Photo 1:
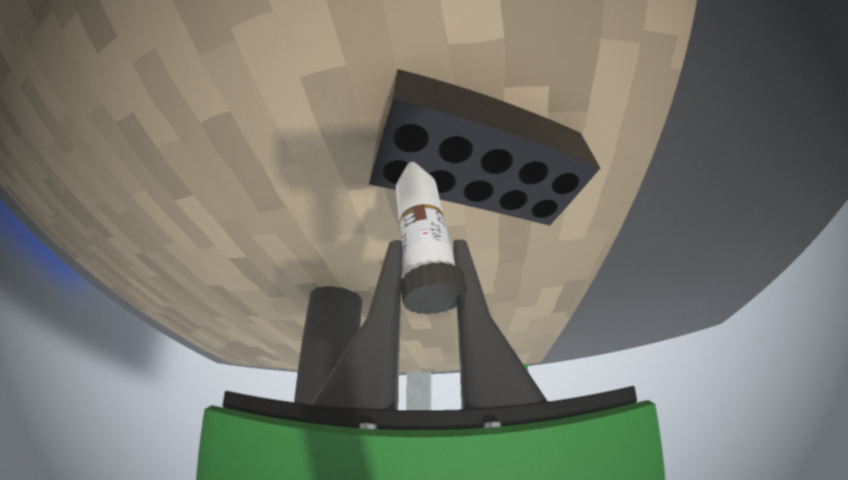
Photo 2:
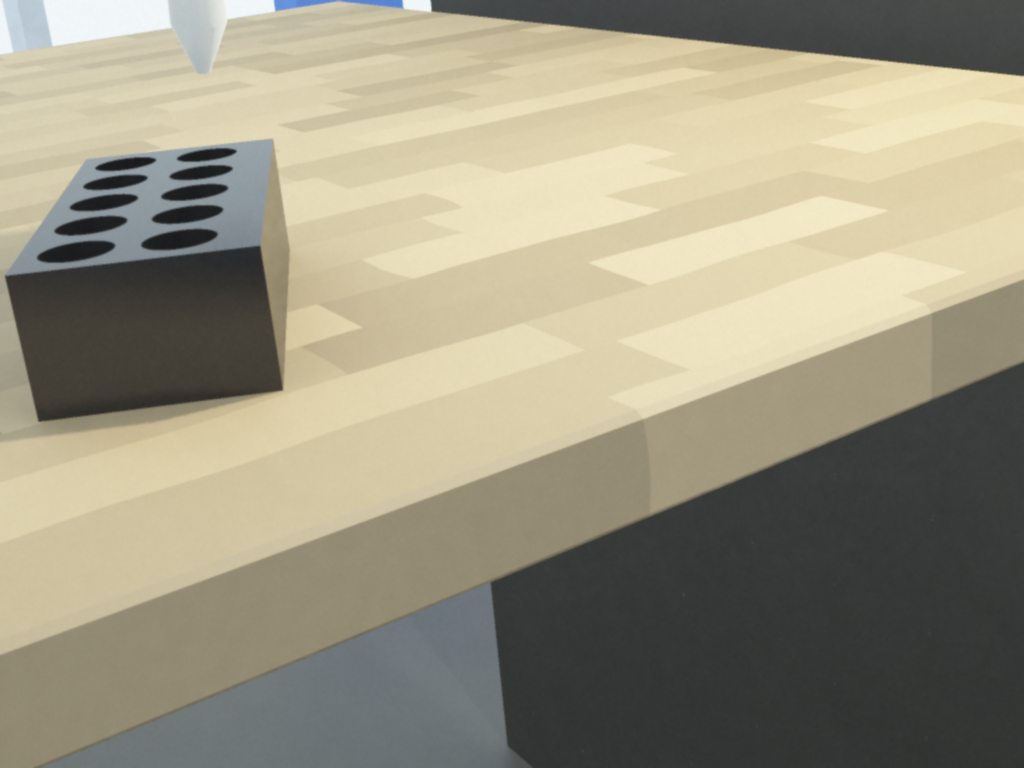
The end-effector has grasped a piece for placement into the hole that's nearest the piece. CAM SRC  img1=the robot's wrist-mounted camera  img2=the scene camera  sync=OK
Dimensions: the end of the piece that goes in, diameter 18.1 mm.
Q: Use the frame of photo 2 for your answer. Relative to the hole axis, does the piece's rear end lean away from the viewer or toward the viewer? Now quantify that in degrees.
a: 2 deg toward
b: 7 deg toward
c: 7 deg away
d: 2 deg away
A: b

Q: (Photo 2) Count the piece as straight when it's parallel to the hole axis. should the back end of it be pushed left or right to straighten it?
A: left
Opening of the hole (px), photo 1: (410, 138)
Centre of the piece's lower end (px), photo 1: (412, 165)
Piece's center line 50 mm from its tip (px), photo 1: (426, 246)
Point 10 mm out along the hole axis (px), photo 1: (410, 149)
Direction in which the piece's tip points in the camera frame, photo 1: [-0.14, -0.77, 0.62]
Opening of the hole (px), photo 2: (206, 154)
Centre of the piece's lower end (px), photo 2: (203, 72)
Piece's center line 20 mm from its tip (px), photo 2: (197, 10)
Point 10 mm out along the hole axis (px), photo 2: (201, 125)
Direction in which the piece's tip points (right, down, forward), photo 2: [-0.01, 0.89, 0.46]
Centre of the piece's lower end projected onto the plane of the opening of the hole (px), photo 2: (217, 154)
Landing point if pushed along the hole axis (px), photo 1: (413, 134)

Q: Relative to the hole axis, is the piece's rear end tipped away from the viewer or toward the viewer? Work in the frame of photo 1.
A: Toward

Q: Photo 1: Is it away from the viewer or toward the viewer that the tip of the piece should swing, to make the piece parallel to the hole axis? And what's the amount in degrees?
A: Toward, 3 deg
